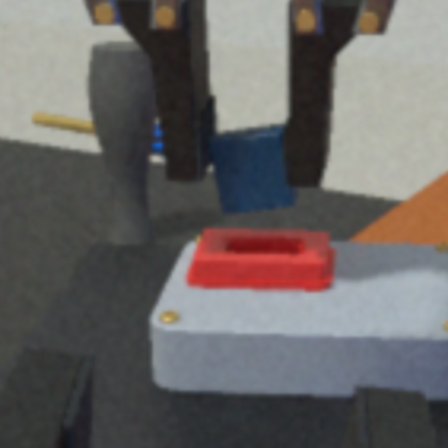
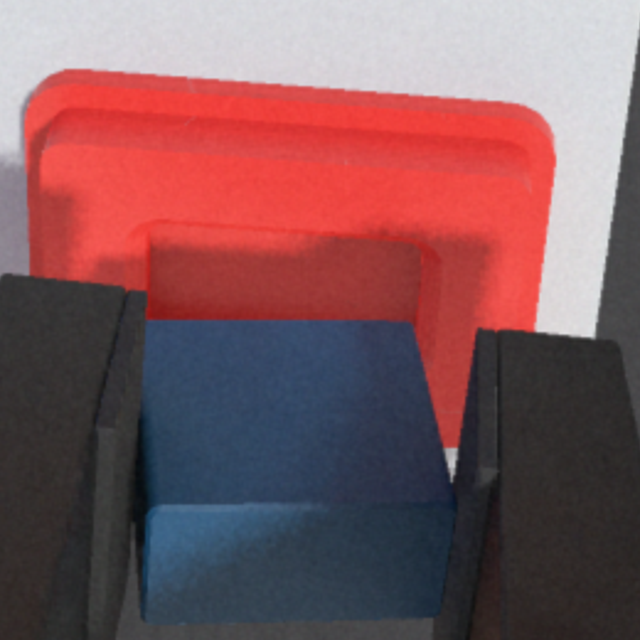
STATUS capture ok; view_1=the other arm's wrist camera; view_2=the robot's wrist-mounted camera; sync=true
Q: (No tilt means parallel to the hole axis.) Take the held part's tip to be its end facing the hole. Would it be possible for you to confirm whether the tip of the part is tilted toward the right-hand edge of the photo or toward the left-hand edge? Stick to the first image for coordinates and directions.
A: It is tilted toward the right-hand edge.
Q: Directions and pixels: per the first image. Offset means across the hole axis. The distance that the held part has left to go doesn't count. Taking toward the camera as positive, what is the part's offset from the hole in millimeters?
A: 3.3 mm
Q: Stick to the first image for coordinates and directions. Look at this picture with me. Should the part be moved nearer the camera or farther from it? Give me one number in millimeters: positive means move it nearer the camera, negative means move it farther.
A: -3.3 mm
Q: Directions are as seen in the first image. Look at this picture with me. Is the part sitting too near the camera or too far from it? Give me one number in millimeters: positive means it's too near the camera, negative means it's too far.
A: +3.3 mm
